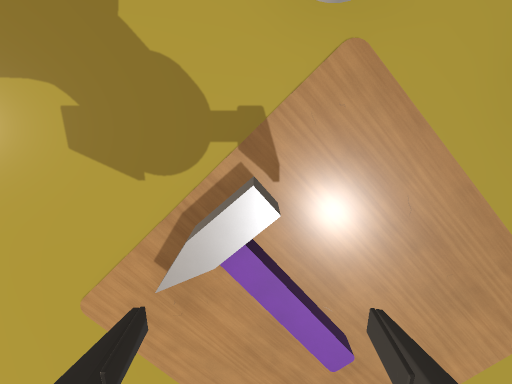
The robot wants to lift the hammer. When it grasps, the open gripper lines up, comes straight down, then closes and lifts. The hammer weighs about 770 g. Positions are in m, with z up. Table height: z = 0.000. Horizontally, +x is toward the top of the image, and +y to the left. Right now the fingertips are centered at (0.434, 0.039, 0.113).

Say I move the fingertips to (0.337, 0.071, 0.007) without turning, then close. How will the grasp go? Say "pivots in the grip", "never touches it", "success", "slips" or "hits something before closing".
hits something before closing

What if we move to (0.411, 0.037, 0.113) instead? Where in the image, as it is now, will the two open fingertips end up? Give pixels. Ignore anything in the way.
(158, 357) and (367, 358)

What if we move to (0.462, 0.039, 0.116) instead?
(136, 270) and (379, 271)

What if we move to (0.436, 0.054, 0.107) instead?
(120, 306) and (331, 307)
